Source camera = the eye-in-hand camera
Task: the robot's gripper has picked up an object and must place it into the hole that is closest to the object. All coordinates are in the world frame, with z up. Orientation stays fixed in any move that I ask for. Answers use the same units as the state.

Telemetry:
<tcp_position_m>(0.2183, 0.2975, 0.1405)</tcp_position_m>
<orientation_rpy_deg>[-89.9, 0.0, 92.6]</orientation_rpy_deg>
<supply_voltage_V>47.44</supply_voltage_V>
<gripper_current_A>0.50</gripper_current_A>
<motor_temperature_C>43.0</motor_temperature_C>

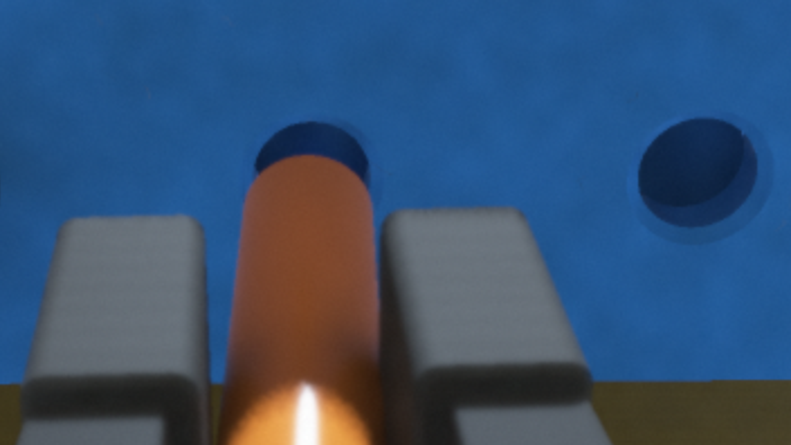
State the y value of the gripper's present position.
0.2975 m
